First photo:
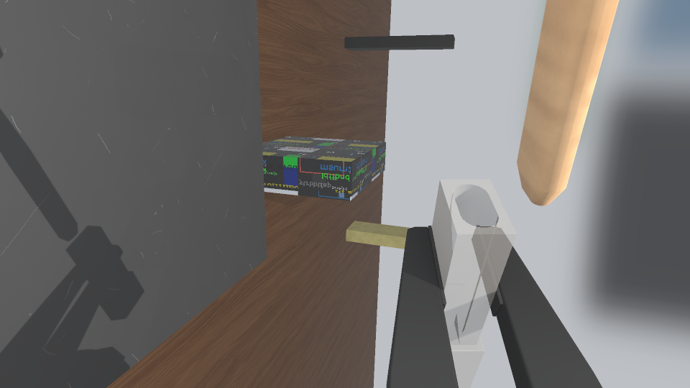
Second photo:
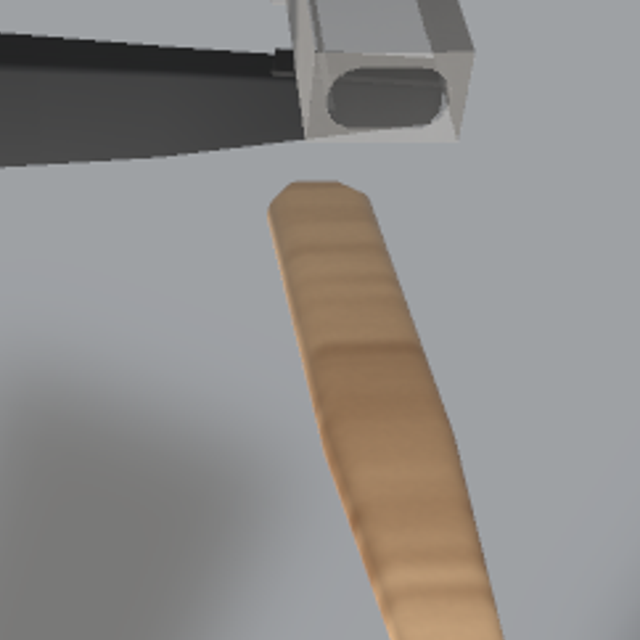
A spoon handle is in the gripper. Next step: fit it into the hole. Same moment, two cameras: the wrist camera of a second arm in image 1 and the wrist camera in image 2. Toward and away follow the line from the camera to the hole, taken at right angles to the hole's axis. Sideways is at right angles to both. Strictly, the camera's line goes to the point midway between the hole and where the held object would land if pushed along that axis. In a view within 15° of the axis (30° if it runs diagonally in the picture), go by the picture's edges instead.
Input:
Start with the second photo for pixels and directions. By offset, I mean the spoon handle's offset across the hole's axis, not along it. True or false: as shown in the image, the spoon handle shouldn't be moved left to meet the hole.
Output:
True

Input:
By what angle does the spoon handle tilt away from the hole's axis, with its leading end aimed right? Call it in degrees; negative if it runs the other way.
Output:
-4

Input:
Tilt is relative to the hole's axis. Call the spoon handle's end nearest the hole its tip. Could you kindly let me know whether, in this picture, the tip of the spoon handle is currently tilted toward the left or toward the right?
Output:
The tip is tilted toward the left.

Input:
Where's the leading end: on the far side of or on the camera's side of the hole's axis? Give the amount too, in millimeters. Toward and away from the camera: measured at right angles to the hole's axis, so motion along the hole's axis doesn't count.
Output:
Far side, 4 mm

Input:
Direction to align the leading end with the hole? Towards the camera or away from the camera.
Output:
Towards

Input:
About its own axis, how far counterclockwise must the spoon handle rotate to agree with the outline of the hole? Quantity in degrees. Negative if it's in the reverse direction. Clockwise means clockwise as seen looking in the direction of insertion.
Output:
0

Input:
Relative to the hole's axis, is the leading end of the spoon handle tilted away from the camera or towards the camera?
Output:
Away

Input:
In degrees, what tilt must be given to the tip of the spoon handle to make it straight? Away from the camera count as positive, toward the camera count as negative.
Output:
-4°
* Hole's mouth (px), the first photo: (474, 204)
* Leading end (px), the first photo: (535, 193)
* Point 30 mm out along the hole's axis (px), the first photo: (515, 44)
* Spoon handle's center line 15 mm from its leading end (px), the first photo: (555, 106)
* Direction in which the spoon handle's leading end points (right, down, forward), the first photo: [0.10, 0.81, 0.57]
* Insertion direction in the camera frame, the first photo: [0.02, 0.78, 0.62]
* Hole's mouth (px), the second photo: (388, 98)
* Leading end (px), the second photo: (313, 193)
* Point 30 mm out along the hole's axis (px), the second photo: (425, 263)
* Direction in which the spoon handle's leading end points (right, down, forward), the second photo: [-0.02, -0.67, 0.74]
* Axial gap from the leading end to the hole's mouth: 9 mm
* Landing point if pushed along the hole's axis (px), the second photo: (307, 149)
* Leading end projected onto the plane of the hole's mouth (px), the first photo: (520, 232)
